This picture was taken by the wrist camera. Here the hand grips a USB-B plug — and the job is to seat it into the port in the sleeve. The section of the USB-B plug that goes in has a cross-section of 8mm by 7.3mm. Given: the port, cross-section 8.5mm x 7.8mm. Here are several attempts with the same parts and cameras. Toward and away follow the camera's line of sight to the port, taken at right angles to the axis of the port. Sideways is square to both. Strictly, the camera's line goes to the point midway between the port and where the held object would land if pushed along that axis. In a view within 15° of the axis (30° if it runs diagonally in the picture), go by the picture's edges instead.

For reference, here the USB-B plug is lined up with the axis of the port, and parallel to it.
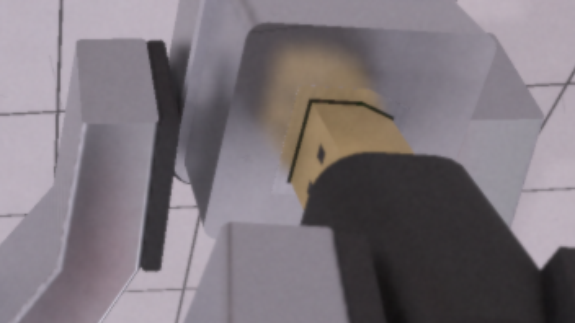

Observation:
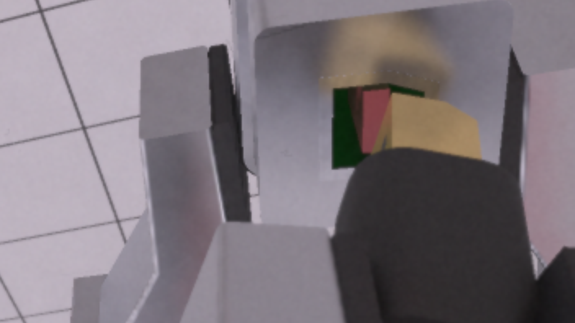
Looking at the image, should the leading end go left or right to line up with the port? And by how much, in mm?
left, 3.1 mm
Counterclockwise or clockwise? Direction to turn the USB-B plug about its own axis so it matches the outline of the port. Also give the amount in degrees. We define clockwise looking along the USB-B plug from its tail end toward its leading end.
counterclockwise, 14.4°
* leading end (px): (421, 139)
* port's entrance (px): (377, 125)

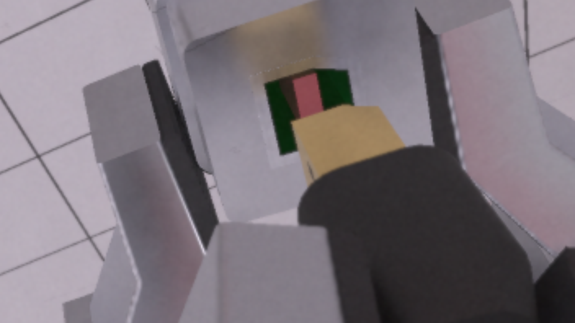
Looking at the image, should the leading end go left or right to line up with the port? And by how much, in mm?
left, 0.7 mm
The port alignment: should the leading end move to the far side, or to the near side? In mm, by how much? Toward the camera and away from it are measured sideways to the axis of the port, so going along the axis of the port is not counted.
far side, 1.2 mm
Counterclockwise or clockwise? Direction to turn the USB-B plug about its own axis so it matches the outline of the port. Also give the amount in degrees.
clockwise, 1.3°
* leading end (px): (341, 144)
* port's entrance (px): (311, 108)

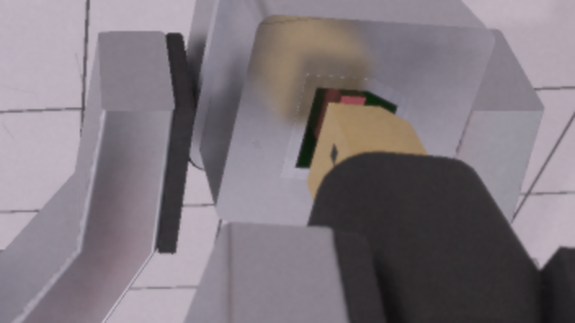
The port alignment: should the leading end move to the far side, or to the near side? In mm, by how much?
far side, 1.6 mm
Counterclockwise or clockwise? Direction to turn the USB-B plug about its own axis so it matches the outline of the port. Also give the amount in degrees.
0.0°
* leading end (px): (358, 145)
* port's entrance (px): (346, 131)

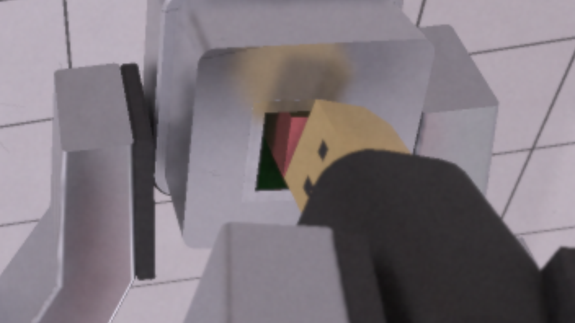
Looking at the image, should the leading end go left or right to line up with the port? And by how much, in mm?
left, 3.1 mm
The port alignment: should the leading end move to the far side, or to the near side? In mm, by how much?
far side, 2.1 mm
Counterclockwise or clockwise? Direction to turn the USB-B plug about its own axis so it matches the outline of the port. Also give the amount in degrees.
counterclockwise, 12.8°
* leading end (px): (338, 144)
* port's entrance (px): (301, 151)

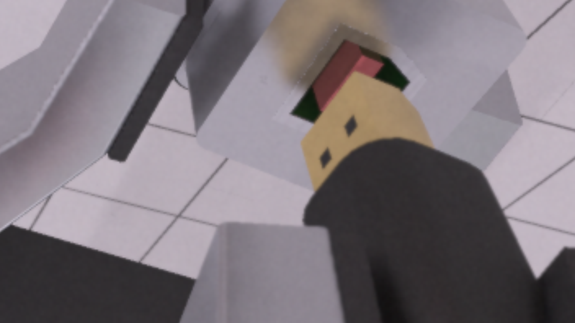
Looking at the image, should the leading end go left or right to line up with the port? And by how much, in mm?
right, 0.1 mm
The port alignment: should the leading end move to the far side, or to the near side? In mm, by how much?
far side, 0.2 mm
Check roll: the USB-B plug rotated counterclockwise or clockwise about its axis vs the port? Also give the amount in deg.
0.0°
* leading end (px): (362, 120)
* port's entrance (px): (353, 92)

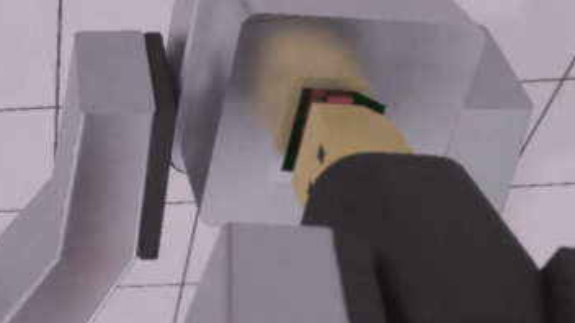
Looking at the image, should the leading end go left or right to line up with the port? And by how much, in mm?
0.0 mm
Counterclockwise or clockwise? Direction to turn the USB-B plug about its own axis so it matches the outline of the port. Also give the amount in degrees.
0.0°
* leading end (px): (341, 144)
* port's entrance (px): (333, 132)

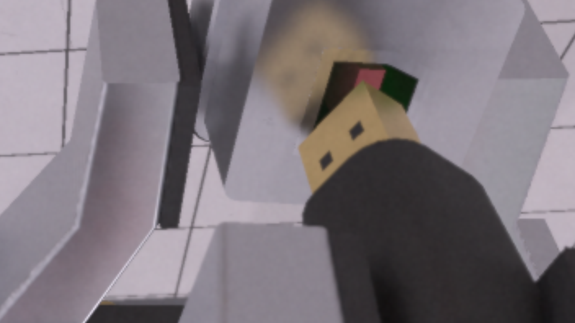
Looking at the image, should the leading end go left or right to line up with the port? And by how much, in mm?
right, 1.3 mm
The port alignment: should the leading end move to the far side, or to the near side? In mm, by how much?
near side, 1.0 mm
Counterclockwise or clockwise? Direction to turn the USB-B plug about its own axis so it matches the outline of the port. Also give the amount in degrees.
counterclockwise, 27.9°
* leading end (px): (360, 133)
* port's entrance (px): (364, 106)
